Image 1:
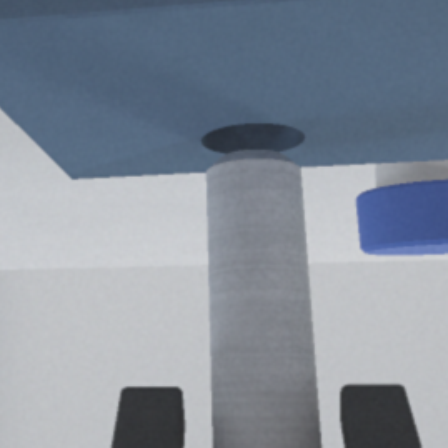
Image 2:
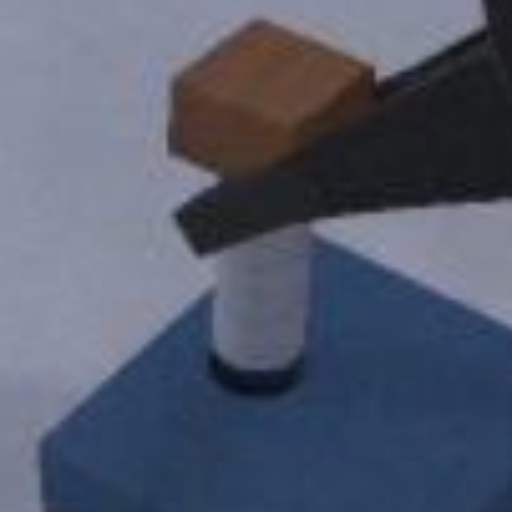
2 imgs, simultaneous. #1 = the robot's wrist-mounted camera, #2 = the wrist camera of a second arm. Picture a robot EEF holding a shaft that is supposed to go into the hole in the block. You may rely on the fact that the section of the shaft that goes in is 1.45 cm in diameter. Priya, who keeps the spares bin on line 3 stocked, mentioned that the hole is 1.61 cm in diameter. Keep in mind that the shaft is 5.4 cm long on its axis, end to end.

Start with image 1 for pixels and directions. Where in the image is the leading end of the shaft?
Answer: [252, 159]
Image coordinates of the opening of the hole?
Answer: [252, 140]
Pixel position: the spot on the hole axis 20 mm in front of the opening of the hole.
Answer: [259, 272]
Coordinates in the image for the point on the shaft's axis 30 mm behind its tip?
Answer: [263, 370]
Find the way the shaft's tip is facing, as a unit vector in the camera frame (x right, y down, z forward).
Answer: [-0.01, -0.91, 0.42]
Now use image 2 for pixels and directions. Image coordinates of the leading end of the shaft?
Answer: [257, 348]
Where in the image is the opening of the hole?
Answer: [256, 363]
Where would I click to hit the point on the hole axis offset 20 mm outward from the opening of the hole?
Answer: [261, 270]
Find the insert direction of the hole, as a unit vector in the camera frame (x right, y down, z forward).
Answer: [-0.07, 0.58, 0.81]
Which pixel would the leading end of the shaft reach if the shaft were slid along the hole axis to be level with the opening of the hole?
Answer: [256, 362]
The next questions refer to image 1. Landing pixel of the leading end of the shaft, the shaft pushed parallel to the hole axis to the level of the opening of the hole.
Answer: [251, 140]
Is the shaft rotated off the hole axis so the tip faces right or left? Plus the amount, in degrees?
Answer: 0°
